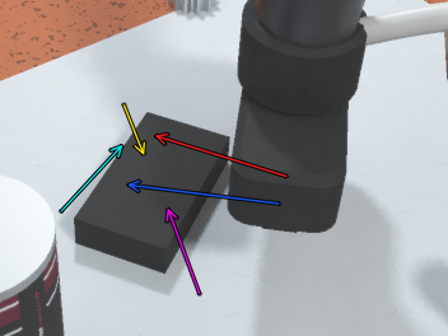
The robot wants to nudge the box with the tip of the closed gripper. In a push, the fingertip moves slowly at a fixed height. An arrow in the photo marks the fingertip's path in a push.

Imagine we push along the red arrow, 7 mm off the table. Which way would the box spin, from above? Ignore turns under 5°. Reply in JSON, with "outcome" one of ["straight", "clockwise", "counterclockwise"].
{"outcome": "counterclockwise"}
